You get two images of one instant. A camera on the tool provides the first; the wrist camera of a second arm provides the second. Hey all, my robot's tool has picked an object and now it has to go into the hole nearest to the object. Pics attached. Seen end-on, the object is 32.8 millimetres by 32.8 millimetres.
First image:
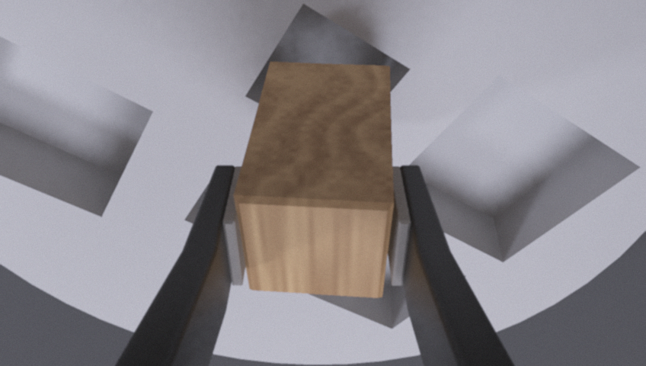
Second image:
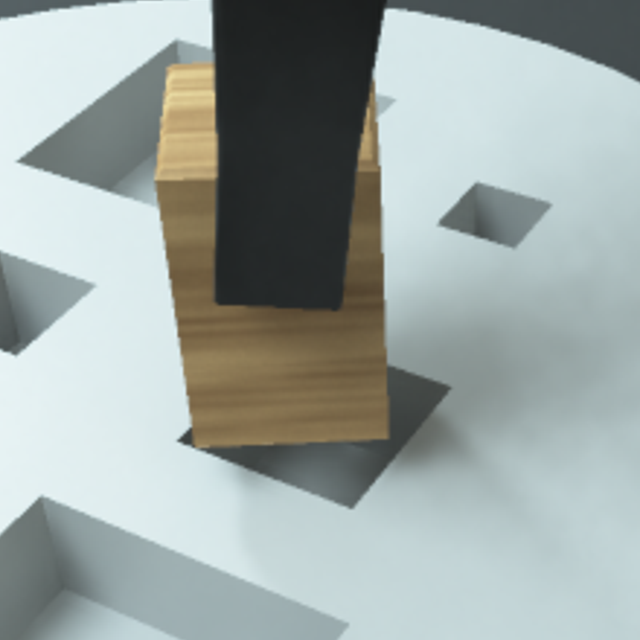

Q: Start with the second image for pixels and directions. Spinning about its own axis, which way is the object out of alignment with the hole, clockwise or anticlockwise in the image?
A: It's out anticlockwise.

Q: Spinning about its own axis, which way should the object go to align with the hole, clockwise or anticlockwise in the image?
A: It should go clockwise.

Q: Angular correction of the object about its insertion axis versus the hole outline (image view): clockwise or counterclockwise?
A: clockwise

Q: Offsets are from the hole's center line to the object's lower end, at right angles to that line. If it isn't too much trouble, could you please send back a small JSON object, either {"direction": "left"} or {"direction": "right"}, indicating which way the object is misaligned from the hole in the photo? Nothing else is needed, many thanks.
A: {"direction": "left"}

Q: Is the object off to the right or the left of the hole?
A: It's off to the left.

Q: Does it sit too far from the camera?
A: No.
